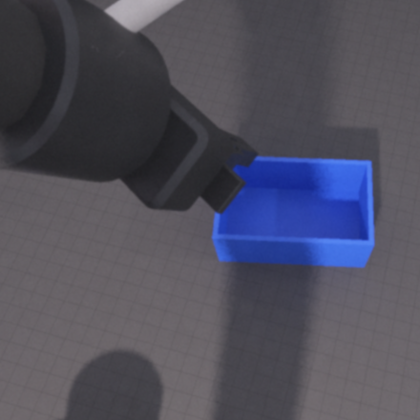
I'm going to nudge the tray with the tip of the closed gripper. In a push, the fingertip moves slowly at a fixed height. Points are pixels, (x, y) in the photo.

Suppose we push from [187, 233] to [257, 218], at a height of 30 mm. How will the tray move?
It slides along with almost no turn.
